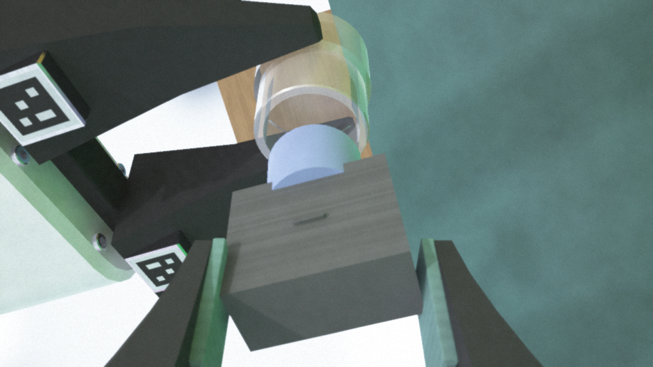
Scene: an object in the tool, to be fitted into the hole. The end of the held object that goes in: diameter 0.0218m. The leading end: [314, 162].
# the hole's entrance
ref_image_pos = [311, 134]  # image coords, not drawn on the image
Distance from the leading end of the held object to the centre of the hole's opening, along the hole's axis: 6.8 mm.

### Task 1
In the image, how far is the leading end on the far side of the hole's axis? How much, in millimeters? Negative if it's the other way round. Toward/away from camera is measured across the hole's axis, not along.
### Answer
3.1
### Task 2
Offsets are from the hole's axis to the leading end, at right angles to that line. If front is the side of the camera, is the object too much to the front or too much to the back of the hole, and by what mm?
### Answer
Too much to the back, 3.1 mm.
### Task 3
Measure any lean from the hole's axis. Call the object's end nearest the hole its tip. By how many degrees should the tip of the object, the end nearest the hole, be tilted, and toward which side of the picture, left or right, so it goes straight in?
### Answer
3° to the right
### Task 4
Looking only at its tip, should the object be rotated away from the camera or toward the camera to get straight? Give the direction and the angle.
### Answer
Toward the camera, 8°
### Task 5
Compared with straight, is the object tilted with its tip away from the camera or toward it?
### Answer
It's tilted with its tip away from the camera.
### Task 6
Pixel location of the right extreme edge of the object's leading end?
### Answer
[358, 162]
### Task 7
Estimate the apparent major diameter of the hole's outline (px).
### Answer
97 px
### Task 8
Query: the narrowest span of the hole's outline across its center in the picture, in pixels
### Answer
75 px
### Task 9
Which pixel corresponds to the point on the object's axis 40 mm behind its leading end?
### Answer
[323, 286]
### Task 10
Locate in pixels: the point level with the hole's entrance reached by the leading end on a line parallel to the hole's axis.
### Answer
[315, 144]
